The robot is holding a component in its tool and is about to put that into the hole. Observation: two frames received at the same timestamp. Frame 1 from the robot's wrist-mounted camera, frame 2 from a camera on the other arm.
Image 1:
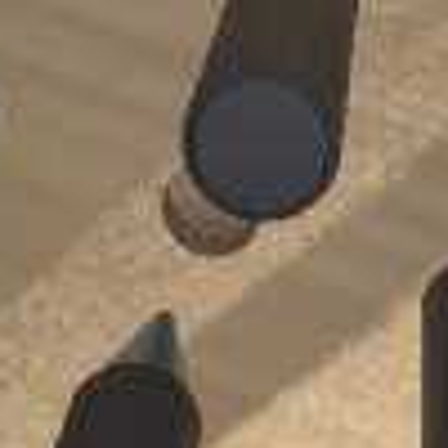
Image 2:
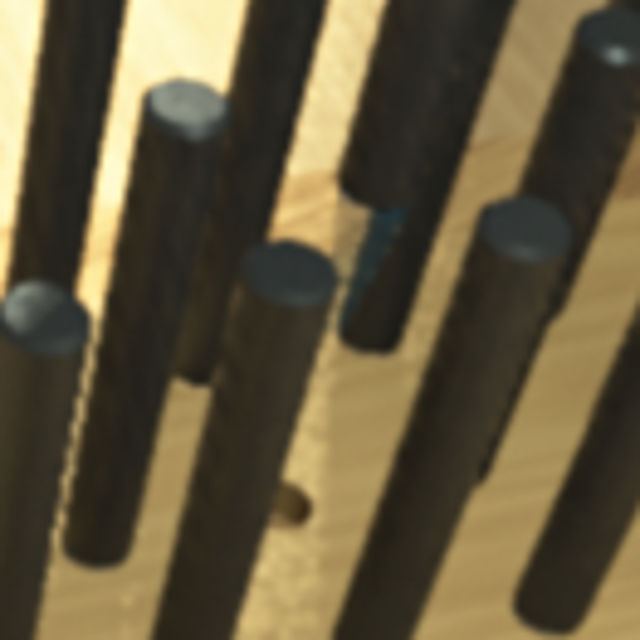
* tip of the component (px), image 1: (163, 320)
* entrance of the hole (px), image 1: (211, 208)
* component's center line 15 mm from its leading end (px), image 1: (146, 382)
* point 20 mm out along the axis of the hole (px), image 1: (194, 272)
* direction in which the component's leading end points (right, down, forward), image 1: [0.03, -0.48, 0.87]
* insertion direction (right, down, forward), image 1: [0.04, -0.49, 0.87]
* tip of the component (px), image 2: (334, 331)
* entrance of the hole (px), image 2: (278, 504)
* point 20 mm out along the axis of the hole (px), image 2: (308, 403)
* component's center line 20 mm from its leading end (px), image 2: (369, 212)
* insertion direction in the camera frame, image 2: [-0.08, 0.60, 0.79]
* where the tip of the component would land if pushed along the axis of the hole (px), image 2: (284, 497)
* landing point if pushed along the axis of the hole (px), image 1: (195, 213)

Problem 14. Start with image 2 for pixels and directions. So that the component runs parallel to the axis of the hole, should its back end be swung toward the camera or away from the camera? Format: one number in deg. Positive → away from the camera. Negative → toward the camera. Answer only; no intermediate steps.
0

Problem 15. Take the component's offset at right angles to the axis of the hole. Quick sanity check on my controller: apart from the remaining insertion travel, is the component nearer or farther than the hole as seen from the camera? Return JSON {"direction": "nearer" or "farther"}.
{"direction": "farther"}

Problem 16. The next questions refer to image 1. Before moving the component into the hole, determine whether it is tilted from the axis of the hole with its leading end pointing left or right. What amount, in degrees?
0 degrees
